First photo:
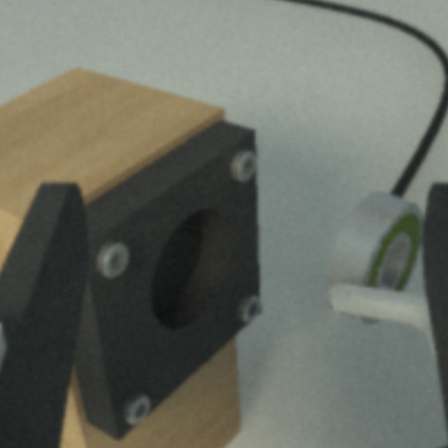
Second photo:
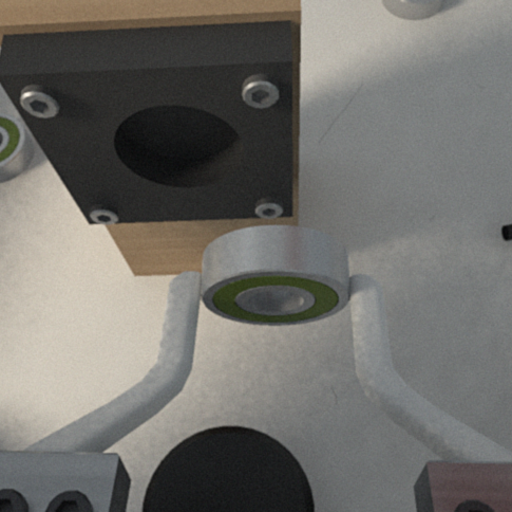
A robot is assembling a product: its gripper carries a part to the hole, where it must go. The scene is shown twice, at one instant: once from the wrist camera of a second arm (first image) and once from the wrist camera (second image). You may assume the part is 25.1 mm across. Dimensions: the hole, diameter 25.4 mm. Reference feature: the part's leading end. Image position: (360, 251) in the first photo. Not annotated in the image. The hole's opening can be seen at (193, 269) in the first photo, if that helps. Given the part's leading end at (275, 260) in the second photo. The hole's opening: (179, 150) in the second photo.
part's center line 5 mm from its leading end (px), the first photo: (382, 260)
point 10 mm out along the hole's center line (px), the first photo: (233, 286)
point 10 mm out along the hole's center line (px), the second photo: (177, 193)
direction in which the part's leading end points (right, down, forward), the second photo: [0.00, -0.94, 0.34]
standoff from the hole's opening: 27 mm
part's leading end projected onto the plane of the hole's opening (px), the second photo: (272, 133)
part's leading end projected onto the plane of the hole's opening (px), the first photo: (247, 210)

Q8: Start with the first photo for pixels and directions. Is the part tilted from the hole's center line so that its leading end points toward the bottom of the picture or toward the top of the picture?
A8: up

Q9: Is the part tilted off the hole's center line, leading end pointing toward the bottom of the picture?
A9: no

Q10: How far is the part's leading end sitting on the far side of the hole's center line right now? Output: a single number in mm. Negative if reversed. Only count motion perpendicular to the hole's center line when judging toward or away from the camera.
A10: 11

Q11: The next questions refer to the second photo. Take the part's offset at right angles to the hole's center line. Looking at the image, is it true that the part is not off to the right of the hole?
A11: No

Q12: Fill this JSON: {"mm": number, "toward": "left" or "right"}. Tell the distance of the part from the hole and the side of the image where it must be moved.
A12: {"mm": 18, "toward": "left"}
